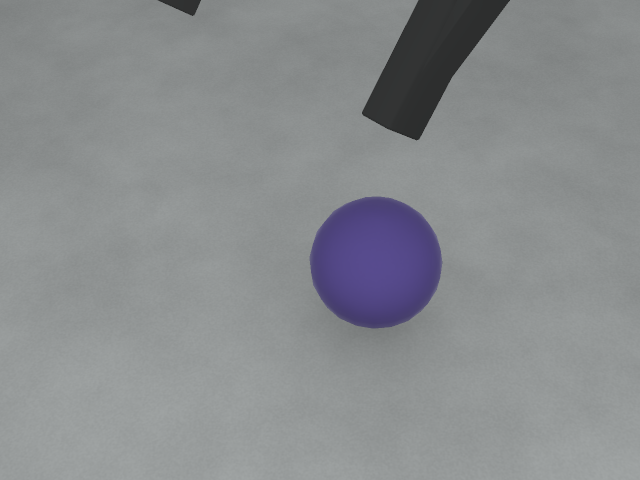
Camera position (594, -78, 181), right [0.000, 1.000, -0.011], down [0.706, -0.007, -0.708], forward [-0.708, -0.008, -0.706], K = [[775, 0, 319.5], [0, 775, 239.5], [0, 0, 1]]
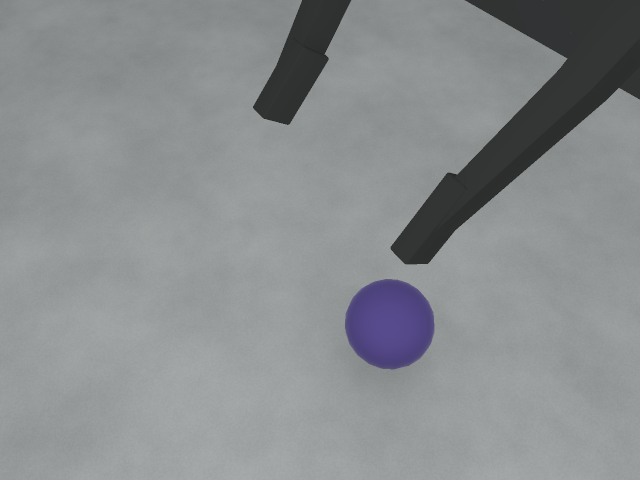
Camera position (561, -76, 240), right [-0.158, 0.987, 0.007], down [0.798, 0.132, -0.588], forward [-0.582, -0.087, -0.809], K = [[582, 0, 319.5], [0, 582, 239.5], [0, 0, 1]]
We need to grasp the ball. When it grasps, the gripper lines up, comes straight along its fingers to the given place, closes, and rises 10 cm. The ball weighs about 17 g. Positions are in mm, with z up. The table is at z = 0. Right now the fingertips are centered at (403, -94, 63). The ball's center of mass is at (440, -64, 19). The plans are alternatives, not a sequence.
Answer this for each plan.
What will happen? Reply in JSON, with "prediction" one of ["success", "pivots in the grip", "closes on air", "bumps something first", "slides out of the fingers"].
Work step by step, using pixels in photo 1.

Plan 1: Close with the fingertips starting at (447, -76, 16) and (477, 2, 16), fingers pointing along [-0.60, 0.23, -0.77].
Open fingertips: (334, 286) and (636, 371)
Their height above the table: 16 mm
Way in: a finger hits the ball at (329, 256).
Answer: {"prediction": "bumps something first"}

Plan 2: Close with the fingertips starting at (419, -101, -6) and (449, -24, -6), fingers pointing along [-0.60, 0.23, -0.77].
Open fingertips: (256, 268) and (506, 339)
Their height above the table: -6 mm
Way in: a finger hits the table at (210, 283).
Answer: {"prediction": "bumps something first"}

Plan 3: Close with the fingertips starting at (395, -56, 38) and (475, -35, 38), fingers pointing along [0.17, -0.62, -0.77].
Open fingertips: (394, 112) and (507, 310)
Their height above the table: 38 mm
Way in: clear.
Between the pads: nothing. They close 8 mm short of it.
Answer: {"prediction": "closes on air"}

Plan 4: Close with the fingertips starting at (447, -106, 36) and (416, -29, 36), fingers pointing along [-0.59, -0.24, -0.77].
Open fingertips: (221, 237) and (491, 160)
Their height above the table: 36 mm
Way in: clear.
The fingers overlap it by 8 mm from their tips.
They meet a corner or a slope.
That's too steep for friction to hold.
Answer: {"prediction": "slides out of the fingers"}

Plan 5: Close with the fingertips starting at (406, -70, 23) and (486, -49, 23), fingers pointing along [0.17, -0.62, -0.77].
Open fingertips: (350, 173) and (448, 385)
Their height above the table: 23 mm
Way in: clear.
The fingers overlap it by 14 mm from their tips.
Width at the pads: 35 mm
Once gripped, the pads press on it about 15° from head-on.
Weight: about 17 g
Center of mass: (375, 262)
The pads can hold that.
Answer: {"prediction": "success"}
